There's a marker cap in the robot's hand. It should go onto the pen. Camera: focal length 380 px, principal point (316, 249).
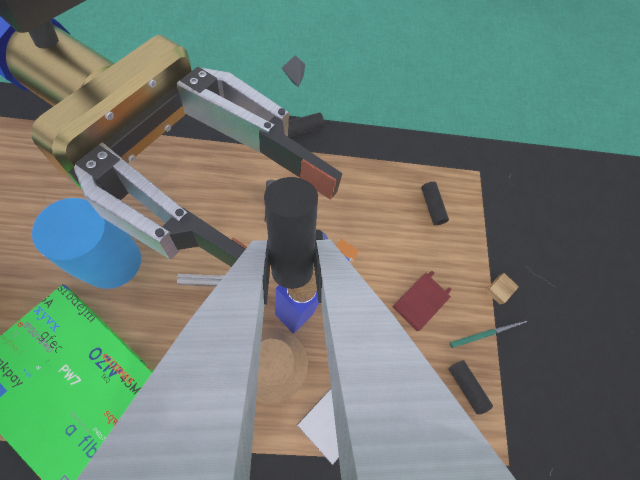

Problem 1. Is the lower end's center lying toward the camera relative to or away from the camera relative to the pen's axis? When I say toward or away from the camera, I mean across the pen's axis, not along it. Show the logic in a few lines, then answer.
Lower end at (292, 270), pen at (318, 233)
Gap along the axis ≈ 5.8 mm
Pushed straight on, it lands at (291, 274)
Its miss has a component of 45.6 px toward the camera
Scale that way ≈ 1.95 px/mm
Offset = 45.6 / 1.95 = 23.4 mm
Answer: toward
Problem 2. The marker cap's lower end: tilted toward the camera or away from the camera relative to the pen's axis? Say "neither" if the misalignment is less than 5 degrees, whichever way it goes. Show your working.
If it were straight, the marker cap would be seen about 17° from end-on
It's seen about 32° from end-on
Its upper end leans 32 - 17 = 15° away from the camera, so its lower end points toward the camera
Answer: toward
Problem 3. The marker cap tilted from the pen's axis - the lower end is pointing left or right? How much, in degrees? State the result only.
7 degrees right
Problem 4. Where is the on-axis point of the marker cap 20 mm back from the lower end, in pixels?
(291, 245)
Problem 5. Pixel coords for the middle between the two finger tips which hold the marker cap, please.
(292, 249)
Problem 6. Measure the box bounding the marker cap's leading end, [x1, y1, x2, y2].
[271, 253, 313, 289]
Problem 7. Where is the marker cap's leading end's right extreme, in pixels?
(312, 274)
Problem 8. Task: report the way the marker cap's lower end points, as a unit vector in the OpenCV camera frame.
[-0.04, 0.57, 0.82]
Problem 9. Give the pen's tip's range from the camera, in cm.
18.8 cm
